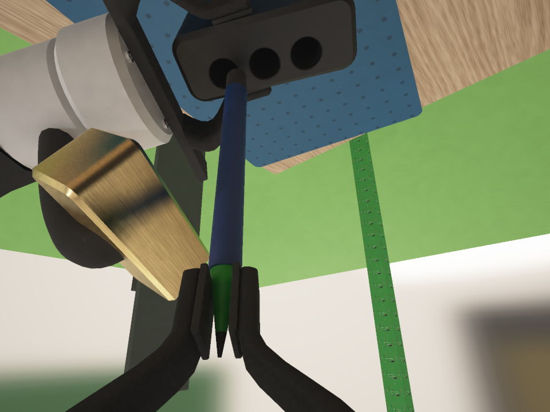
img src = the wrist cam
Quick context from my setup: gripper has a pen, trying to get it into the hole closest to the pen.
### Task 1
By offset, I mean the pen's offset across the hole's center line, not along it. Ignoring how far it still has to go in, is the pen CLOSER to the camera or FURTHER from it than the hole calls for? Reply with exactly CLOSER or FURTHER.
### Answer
CLOSER

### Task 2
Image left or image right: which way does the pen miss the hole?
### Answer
Image right

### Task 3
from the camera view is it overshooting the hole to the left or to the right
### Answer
to the right

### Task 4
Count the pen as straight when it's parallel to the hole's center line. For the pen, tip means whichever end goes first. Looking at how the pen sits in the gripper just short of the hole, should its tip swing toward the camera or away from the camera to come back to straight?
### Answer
Its tip should swing 7° away from the camera.

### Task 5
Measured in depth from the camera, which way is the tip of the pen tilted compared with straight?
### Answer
Toward the camera
